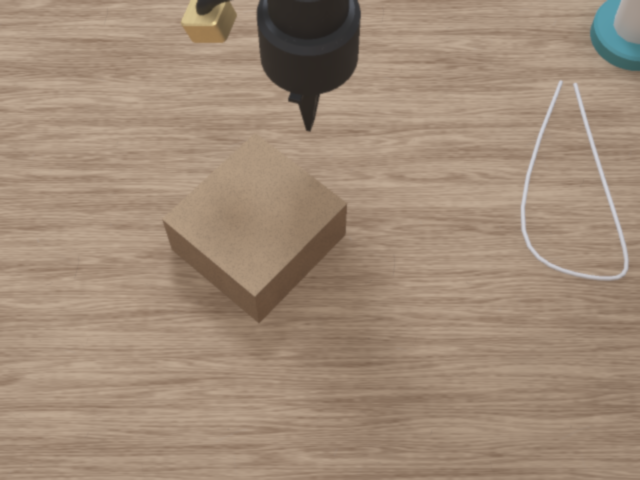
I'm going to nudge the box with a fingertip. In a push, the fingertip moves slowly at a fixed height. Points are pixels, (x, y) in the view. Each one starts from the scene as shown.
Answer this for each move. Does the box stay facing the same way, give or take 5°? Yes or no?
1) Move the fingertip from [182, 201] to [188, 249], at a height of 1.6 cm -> No
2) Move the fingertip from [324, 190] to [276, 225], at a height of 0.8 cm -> Yes
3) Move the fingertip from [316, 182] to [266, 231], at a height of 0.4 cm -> Yes
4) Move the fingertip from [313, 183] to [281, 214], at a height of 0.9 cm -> Yes
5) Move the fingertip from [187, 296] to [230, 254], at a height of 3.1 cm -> Yes
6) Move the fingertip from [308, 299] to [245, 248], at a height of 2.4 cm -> No
